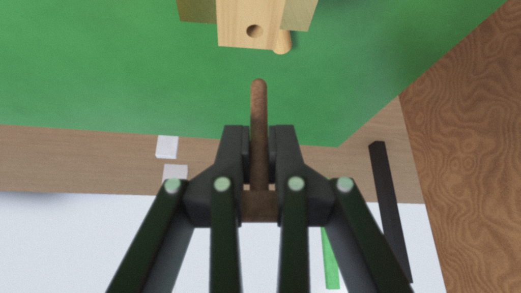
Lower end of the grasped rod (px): (258, 80)
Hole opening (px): (254, 31)
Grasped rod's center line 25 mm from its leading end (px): (258, 128)
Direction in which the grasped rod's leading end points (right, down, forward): [-0.01, -0.92, 0.39]
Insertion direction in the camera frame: [-0.01, -0.92, 0.39]
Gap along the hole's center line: 28.8 mm
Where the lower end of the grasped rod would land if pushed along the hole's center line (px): (258, 32)
